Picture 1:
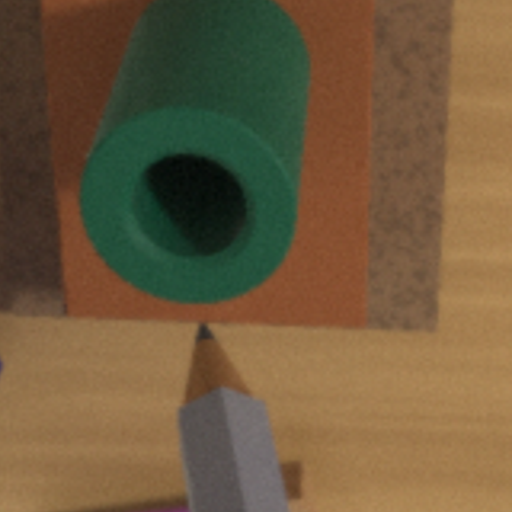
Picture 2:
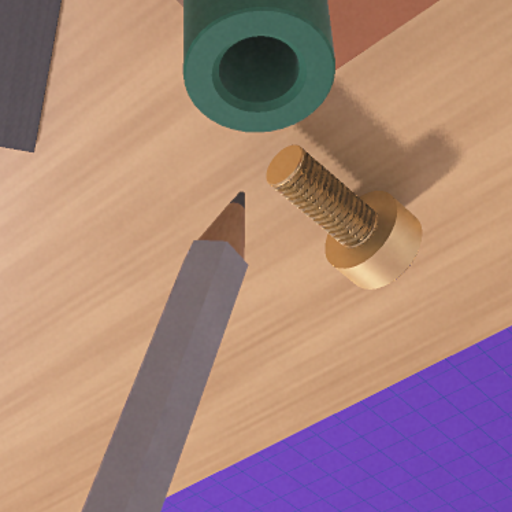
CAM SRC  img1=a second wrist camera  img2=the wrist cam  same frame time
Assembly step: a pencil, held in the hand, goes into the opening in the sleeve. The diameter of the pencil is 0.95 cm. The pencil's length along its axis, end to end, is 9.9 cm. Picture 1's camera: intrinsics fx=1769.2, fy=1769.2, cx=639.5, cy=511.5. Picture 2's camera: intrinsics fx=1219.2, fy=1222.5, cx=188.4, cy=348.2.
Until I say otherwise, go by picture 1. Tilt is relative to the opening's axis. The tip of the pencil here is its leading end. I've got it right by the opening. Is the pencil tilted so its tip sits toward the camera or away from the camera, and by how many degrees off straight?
Tip toward the camera, 8.9°
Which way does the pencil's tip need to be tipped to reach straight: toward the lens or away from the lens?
Away from the lens, by 8.9°.
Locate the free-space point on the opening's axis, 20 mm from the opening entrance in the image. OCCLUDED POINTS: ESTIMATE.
(171, 288)
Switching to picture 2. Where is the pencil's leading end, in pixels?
(242, 193)
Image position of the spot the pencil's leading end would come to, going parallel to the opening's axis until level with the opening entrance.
(237, 82)
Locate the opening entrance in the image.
(259, 74)
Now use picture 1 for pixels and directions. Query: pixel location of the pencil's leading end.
(202, 326)
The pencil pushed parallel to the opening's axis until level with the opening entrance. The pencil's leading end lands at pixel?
(221, 220)
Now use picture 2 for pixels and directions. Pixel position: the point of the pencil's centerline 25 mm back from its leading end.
(196, 313)
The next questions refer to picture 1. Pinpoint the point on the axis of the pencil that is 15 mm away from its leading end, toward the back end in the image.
(221, 423)
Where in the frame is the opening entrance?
(188, 210)
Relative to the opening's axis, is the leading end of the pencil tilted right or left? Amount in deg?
13.1° left
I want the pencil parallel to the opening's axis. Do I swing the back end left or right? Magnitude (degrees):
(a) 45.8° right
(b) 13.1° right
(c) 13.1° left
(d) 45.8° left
c
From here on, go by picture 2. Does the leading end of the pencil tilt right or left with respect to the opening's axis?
right
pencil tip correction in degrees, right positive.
-15.6
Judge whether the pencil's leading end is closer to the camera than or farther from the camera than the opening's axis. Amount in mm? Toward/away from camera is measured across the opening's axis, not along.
1.4 mm farther
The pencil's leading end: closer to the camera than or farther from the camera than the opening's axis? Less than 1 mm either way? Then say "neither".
farther
